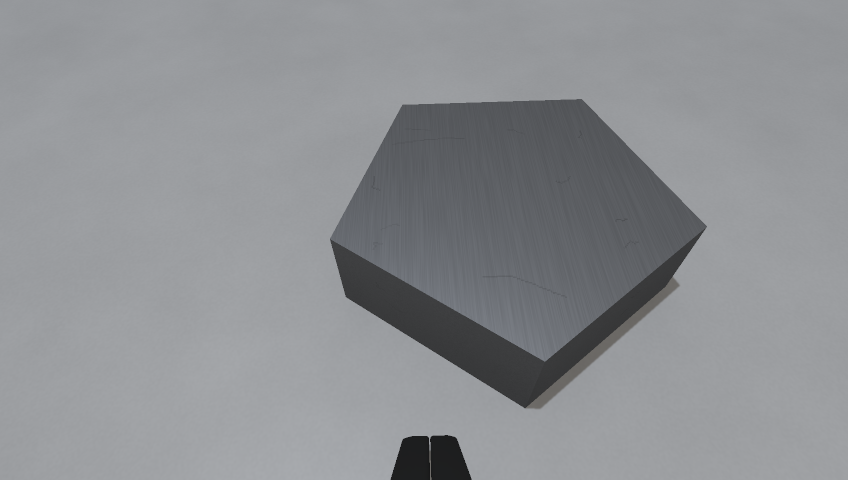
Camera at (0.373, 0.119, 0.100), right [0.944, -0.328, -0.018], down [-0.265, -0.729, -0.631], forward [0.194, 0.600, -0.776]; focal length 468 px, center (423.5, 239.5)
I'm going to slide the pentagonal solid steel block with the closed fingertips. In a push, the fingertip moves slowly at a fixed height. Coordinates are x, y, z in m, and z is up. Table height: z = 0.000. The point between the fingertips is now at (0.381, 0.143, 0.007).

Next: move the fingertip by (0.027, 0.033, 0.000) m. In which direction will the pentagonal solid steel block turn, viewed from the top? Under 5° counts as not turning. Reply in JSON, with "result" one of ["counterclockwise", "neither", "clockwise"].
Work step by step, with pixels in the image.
The push goes from (429, 449) to (489, 273).
In the image, it goes mostly up.
The center of mass is at (504, 222). Projected to the push's height, it's at (502, 233).
The push's line passes through the center of mass.
Pushing up, through the center of mass, slides it with almost no turn.
Answer: {"result": "neither"}

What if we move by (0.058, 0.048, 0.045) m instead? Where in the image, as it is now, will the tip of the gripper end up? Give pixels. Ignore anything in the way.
(621, 41)
